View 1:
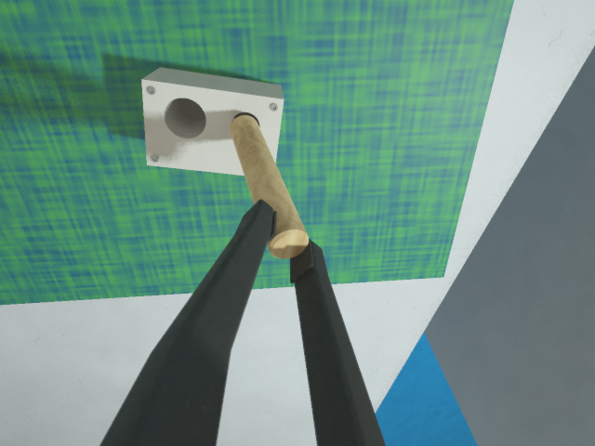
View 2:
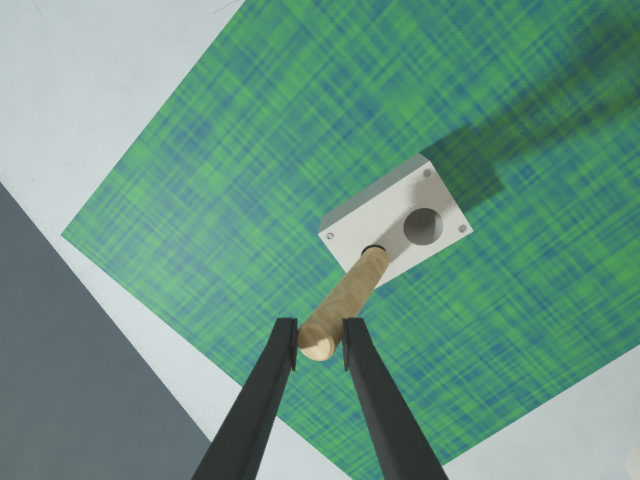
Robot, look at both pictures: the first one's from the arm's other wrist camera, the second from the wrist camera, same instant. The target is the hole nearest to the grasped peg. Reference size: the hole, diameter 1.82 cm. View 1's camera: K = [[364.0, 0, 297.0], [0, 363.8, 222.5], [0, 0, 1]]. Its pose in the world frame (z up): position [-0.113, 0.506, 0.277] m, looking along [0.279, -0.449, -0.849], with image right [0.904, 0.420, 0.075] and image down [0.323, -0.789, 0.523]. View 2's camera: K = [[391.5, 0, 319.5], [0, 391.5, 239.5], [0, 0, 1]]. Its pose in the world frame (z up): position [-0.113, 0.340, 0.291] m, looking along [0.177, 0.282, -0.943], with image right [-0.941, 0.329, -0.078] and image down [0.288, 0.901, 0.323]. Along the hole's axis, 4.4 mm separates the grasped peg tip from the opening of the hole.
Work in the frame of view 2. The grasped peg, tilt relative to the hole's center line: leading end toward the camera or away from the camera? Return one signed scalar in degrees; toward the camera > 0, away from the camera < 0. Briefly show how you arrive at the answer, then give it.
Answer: Leading end at (376, 259)
50 mm back along its center line: (353, 290)
If it were straight, that would be at (381, 293)
The difference has a component of 4.7 px toward the camera
At about 1.67 px/mm, that's 4.7 / 1.67 = 2.8 mm
Its tail end leans asin(2.8 / 50) = 3° that way, so its leading end points away from the camera
=> -3

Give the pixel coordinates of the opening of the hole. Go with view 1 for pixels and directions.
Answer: (245, 126)

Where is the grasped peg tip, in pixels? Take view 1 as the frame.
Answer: (243, 127)

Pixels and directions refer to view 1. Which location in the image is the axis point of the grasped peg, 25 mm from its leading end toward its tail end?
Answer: (251, 148)

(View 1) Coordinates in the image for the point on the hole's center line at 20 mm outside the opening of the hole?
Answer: (243, 136)

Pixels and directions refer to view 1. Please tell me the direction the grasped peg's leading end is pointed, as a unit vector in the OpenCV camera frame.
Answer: [-0.29, -0.67, 0.68]

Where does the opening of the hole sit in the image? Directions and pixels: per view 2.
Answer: (374, 257)

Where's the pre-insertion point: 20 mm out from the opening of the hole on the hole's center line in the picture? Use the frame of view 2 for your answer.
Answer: (376, 268)

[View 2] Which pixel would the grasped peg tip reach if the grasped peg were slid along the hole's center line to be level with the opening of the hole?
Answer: (376, 257)

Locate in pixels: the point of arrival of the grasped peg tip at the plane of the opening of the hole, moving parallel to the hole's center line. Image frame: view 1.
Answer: (244, 125)
